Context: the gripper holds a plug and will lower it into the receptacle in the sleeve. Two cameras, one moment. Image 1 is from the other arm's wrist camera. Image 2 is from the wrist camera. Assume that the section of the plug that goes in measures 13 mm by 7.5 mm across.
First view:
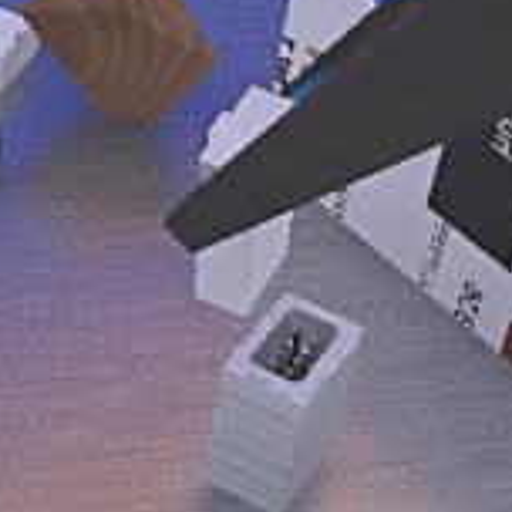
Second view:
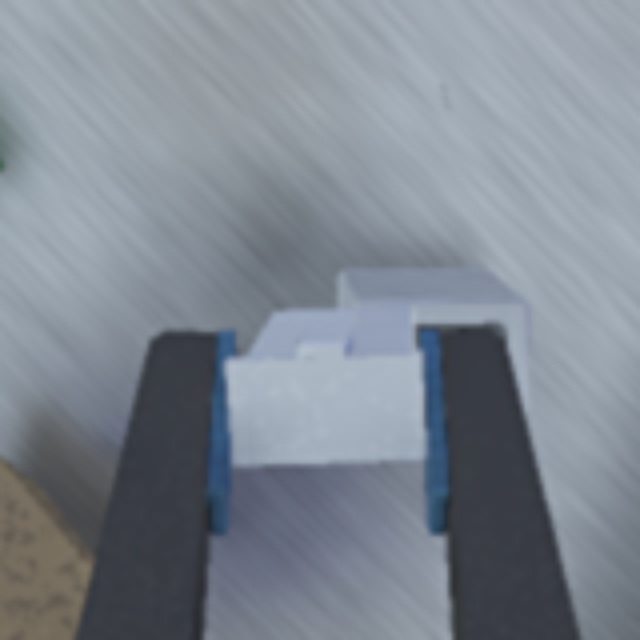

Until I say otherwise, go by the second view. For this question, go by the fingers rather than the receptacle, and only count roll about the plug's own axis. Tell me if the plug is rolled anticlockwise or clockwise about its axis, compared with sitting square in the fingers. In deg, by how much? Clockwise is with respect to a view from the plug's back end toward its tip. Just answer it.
3° anticlockwise
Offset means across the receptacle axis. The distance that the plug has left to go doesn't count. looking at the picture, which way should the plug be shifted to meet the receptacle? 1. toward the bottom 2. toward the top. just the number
1
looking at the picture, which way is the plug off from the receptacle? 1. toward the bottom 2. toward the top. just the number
2
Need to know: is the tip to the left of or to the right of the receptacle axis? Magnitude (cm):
1.2 cm left
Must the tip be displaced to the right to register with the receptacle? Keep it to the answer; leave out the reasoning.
Yes
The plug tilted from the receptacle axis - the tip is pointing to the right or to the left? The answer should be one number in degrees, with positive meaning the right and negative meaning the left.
7
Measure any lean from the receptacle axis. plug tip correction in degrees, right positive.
-7
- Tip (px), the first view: (240, 275)
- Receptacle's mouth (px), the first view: (295, 344)
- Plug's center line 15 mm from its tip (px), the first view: (248, 197)
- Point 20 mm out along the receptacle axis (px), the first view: (319, 242)
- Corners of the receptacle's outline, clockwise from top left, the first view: (292, 305), (343, 329), (298, 385), (246, 360)
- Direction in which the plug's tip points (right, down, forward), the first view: [0.08, 0.63, 0.78]
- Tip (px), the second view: (344, 348)
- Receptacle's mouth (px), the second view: (443, 362)
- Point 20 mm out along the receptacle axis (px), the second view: (471, 404)
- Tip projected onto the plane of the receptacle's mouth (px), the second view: (330, 312)
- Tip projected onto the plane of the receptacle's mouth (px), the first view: (220, 376)
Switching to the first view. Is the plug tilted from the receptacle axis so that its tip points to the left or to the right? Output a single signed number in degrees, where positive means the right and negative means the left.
3
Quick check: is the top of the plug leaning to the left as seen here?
Yes.
